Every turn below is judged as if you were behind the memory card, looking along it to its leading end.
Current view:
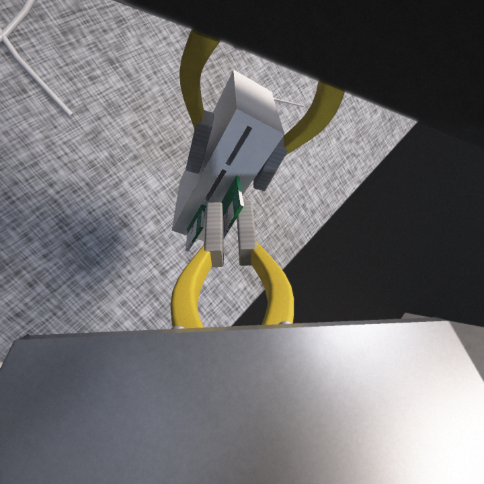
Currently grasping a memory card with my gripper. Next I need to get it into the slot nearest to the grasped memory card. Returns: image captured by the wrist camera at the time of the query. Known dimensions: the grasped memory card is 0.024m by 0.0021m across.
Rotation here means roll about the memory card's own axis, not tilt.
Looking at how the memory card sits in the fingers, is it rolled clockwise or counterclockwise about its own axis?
clockwise
